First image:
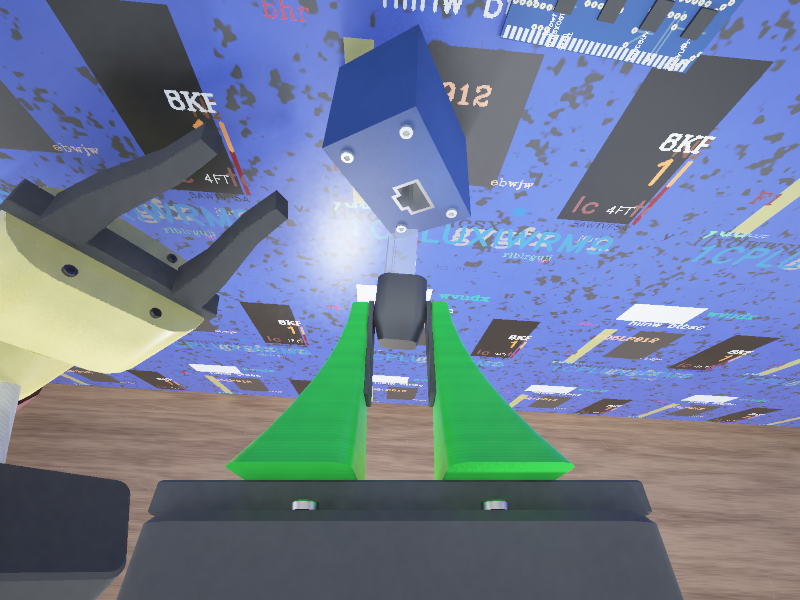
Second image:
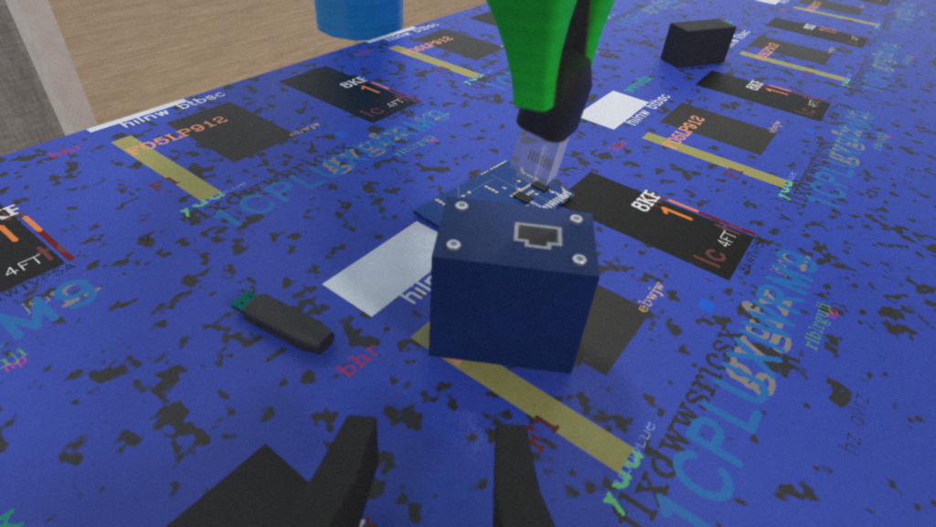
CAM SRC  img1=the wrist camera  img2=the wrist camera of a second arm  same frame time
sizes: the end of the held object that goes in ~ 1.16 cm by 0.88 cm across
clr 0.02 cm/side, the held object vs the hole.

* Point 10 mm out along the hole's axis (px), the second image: (543, 206)
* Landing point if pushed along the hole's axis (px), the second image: (523, 231)
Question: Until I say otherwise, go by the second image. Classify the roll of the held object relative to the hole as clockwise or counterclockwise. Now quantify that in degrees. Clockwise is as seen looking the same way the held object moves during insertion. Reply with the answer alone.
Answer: Clockwise, 27°
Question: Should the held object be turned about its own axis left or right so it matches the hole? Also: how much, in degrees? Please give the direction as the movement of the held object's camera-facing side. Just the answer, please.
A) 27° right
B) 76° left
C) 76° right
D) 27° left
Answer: A
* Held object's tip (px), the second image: (532, 171)
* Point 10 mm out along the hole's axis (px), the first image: (413, 220)
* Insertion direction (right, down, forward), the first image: [0.04, -0.87, 0.49]
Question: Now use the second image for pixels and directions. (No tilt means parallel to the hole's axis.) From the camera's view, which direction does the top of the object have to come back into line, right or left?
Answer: Left
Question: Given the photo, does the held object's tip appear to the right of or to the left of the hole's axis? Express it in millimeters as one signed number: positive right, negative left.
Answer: -5
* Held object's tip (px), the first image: (406, 238)
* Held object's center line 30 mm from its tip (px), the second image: (562, 71)
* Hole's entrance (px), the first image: (414, 197)
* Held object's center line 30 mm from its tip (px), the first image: (398, 332)
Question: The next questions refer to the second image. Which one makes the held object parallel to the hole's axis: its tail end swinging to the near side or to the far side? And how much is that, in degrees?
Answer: Far side, 5°
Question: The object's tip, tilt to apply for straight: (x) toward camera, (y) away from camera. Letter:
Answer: x
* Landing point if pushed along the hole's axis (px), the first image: (408, 188)
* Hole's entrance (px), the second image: (538, 233)
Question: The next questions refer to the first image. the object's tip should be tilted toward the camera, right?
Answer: no
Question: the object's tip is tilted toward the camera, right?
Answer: yes
